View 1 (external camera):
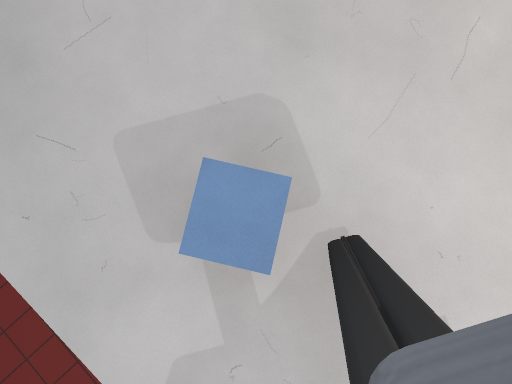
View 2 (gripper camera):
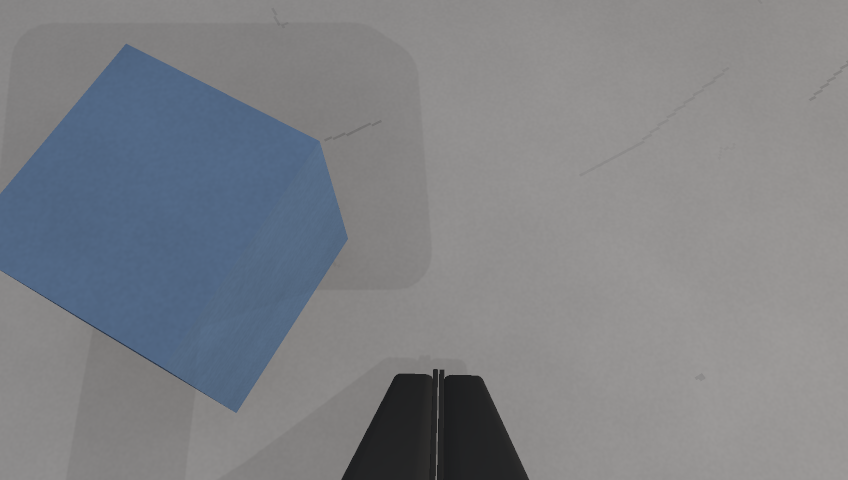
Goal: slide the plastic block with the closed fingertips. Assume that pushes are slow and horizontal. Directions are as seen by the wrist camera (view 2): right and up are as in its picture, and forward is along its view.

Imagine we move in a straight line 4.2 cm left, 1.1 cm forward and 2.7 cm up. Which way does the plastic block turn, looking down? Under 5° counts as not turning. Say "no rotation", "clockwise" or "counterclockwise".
counterclockwise

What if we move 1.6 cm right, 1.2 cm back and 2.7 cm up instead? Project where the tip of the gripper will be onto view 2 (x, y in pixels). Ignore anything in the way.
(546, 239)
